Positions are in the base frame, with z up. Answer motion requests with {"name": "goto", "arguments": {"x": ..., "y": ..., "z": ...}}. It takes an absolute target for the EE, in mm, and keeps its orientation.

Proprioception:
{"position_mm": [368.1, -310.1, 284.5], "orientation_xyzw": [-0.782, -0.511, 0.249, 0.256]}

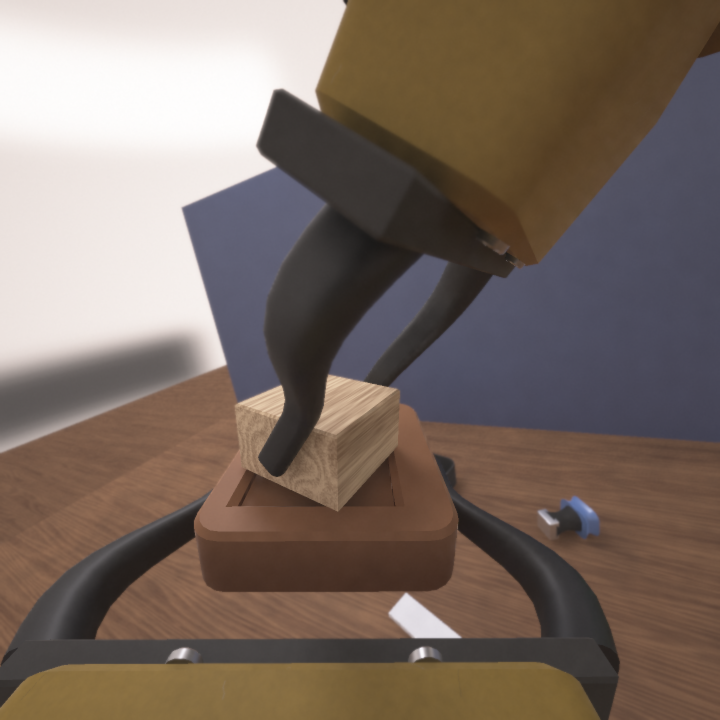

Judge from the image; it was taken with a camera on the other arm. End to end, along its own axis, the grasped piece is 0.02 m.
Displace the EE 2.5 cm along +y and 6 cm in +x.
{"name": "goto", "arguments": {"x": 428.1, "y": -285.1, "z": 284.5}}
